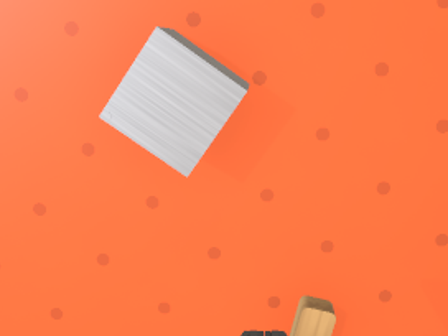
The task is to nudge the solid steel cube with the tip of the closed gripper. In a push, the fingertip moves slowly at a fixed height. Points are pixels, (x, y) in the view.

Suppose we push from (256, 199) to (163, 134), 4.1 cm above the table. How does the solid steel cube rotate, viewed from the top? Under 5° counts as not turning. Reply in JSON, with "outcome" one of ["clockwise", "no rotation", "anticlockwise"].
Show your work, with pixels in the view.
In the view, it goes mostly left.
The center of mass is at (179, 99). Projected to the push's height, it's at (175, 102).
The push's line passes below the center of mass.
Pushing left, below the center of mass, turns it clockwise.
Answer: {"outcome": "clockwise"}
